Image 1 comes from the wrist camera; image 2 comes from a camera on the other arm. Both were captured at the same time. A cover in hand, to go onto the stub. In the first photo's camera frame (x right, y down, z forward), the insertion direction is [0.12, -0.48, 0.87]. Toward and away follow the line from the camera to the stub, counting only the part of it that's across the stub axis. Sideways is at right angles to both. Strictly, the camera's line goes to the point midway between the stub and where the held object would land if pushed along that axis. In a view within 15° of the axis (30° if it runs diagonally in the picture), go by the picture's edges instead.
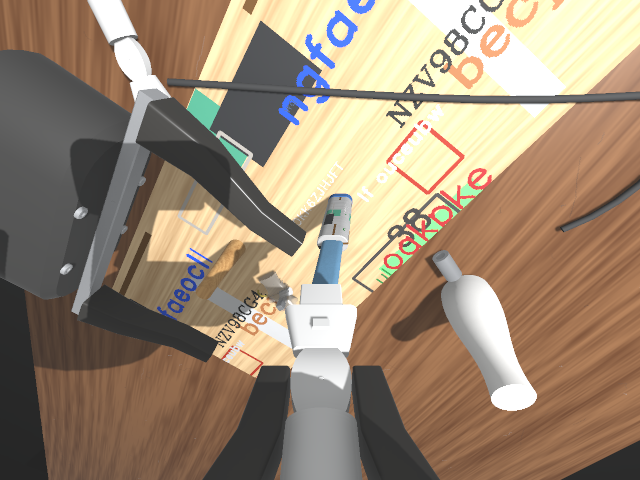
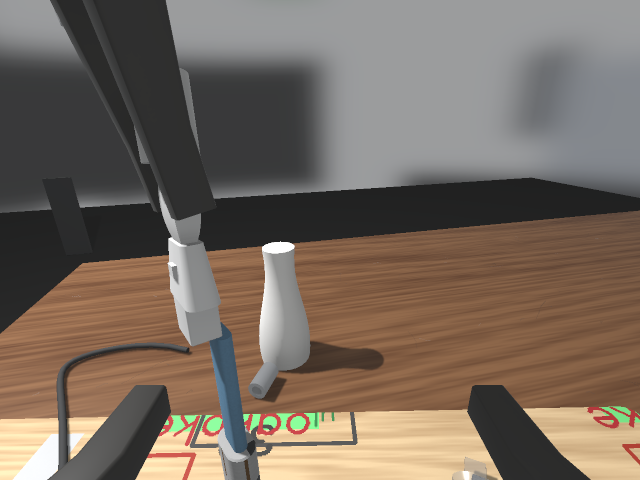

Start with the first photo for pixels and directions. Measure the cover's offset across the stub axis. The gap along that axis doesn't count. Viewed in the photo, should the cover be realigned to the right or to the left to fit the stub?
Right
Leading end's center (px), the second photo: (200, 331)
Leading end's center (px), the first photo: (321, 292)
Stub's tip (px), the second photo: (219, 330)
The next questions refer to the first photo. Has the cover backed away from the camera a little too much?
No
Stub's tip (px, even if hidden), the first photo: (321, 300)
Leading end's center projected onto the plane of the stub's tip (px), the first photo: (321, 289)
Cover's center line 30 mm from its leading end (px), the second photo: (185, 243)
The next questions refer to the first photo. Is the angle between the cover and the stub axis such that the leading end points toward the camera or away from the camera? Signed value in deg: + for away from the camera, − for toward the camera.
-1.0
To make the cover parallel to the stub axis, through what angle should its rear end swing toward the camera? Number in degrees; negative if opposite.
1.0
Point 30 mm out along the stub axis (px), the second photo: (206, 248)
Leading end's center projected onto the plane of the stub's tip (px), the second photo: (201, 337)
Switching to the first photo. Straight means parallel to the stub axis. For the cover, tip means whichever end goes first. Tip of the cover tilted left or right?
Left
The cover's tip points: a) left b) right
a
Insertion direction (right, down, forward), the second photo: [0.02, 0.93, 0.35]
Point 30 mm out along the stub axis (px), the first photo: (311, 355)
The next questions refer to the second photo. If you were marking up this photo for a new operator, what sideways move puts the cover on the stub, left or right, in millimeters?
Right, 5.9 mm
